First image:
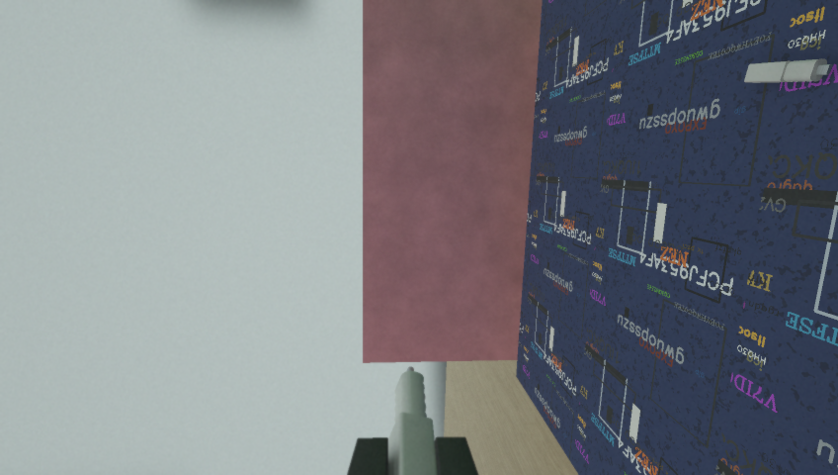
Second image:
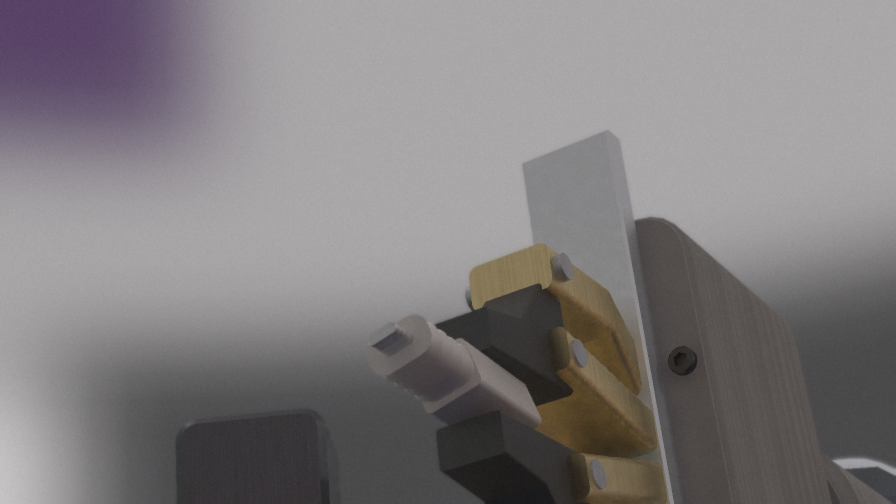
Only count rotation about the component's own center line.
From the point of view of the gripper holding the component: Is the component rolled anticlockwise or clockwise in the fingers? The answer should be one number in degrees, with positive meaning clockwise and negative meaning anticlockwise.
17
